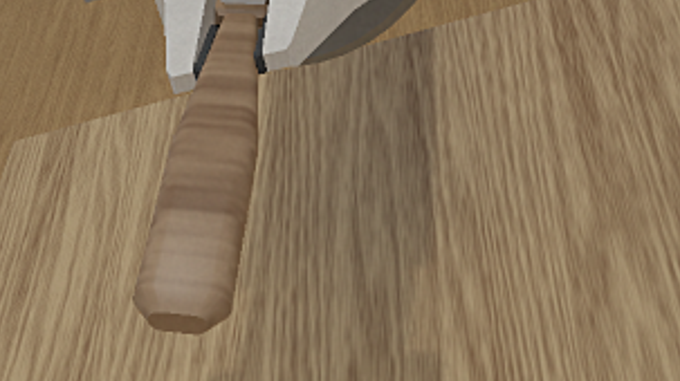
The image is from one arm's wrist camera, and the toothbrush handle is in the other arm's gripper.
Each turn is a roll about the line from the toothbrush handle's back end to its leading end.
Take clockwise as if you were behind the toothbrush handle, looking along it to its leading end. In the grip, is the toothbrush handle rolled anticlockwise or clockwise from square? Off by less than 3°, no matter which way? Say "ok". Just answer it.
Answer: Anticlockwise
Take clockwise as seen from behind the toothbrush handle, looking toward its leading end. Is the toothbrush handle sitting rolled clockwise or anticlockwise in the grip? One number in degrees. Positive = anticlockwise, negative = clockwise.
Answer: +20
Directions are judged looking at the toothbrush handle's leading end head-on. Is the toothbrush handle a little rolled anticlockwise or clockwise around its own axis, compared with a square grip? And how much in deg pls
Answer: 20° clockwise
